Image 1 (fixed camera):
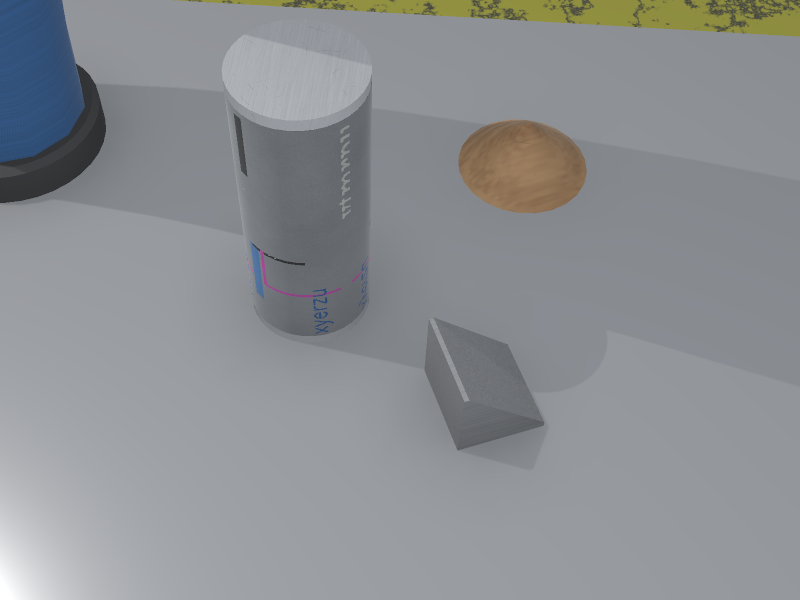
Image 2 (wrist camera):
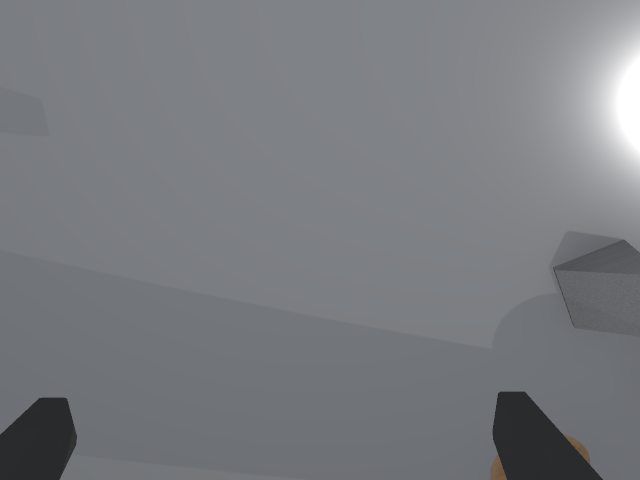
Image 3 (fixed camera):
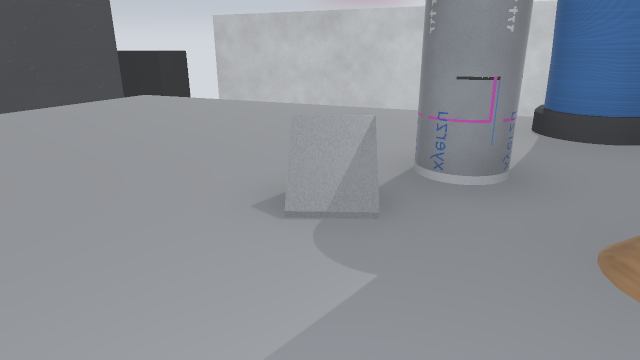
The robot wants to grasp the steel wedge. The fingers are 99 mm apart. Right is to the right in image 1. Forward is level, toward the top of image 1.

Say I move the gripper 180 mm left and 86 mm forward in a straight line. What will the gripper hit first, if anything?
Nothing
